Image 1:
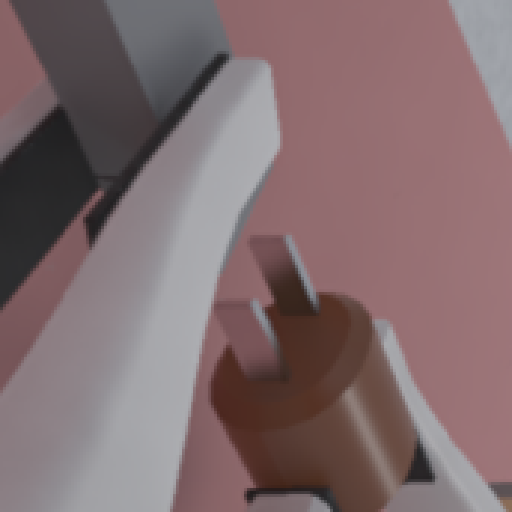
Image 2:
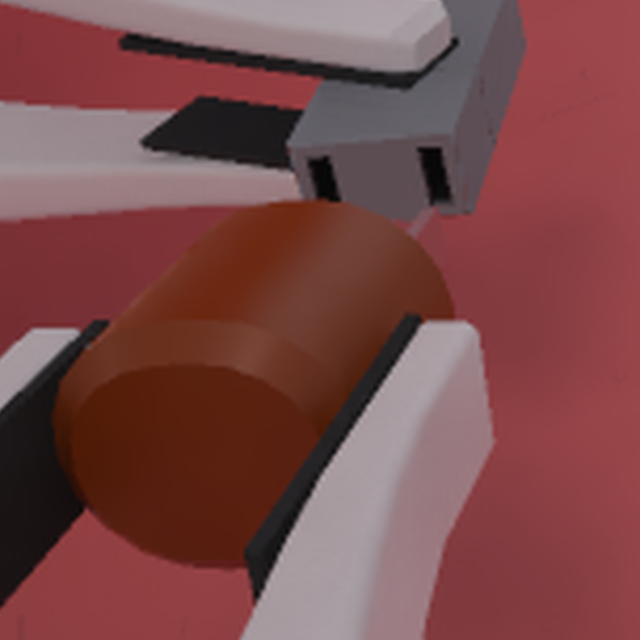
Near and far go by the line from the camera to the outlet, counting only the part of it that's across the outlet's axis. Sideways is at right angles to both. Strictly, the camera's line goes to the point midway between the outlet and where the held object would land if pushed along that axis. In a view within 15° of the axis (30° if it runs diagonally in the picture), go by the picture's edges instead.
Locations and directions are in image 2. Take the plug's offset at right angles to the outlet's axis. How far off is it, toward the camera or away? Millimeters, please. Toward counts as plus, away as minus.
+2.2 mm
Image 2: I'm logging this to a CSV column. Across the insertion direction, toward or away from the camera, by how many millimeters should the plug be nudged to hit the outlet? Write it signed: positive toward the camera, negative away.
-2.2
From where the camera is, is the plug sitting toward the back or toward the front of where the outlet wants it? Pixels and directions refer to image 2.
front
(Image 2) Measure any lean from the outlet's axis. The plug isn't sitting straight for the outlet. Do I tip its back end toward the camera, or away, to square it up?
Away
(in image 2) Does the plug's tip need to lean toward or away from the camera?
It needs to lean toward the camera.
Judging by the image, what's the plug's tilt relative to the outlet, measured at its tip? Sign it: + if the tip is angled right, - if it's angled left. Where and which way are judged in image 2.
8°
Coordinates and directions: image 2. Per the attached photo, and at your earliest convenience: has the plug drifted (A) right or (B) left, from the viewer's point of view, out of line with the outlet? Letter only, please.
A
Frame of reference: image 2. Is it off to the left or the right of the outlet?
right
